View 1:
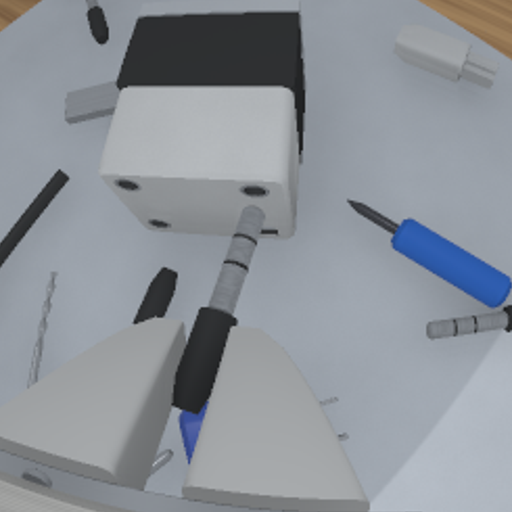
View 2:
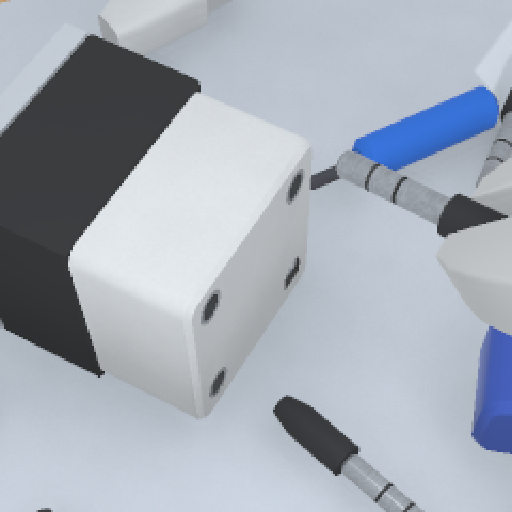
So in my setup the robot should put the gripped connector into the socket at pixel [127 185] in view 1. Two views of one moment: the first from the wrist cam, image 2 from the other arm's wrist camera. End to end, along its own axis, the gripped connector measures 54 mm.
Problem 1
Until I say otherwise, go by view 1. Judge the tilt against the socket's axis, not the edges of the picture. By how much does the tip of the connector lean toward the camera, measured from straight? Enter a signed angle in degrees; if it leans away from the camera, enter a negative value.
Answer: -5°

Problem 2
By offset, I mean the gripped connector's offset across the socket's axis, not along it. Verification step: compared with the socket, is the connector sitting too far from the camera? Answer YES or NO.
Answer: NO

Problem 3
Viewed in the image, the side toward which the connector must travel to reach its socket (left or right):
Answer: Left

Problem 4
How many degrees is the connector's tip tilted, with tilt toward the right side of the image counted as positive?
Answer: 12°

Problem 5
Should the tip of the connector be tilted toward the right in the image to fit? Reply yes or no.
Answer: no

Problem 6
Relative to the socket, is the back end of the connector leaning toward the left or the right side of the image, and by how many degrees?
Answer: Toward the left side, 12 degrees
